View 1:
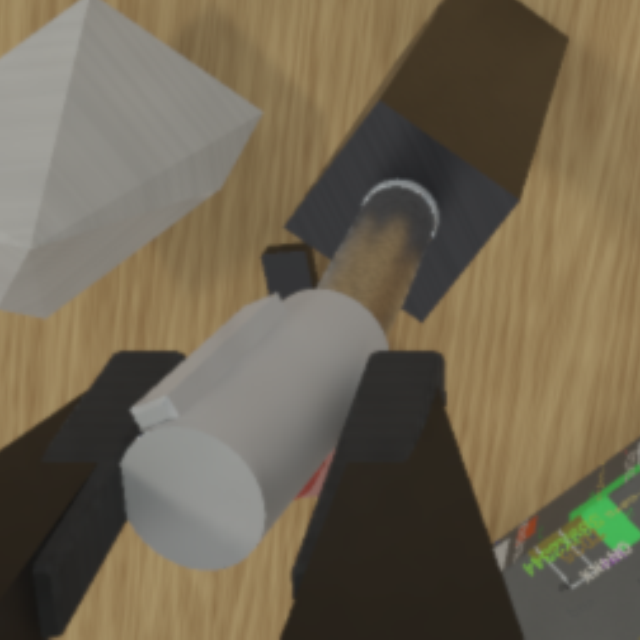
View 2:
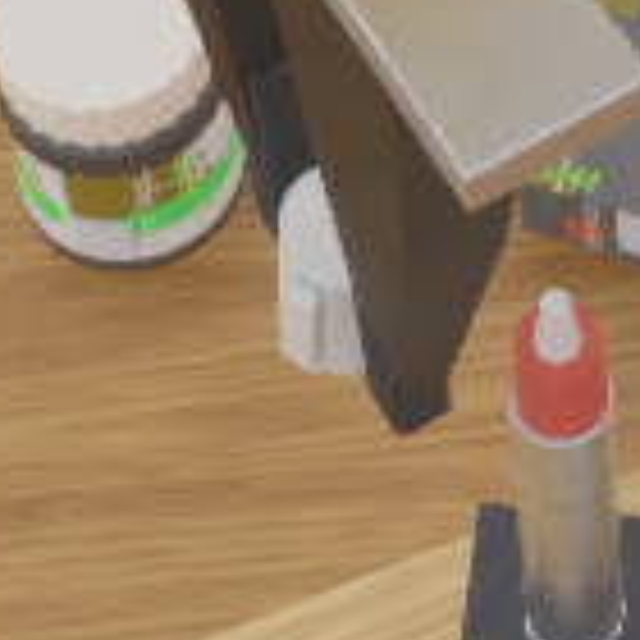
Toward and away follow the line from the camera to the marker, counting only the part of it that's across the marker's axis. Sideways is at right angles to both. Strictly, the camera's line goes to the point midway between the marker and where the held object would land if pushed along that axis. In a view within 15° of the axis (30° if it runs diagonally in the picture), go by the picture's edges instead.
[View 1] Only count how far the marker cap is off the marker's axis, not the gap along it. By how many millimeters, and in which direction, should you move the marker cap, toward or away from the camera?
25.7 mm away from the camera
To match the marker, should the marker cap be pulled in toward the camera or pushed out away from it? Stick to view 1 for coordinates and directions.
Pushed out
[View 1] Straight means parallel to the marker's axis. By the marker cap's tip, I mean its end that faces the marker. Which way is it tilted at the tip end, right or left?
right
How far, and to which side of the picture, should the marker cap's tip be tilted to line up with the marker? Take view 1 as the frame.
10° to the left
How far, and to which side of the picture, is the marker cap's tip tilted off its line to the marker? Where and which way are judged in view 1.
10° to the right
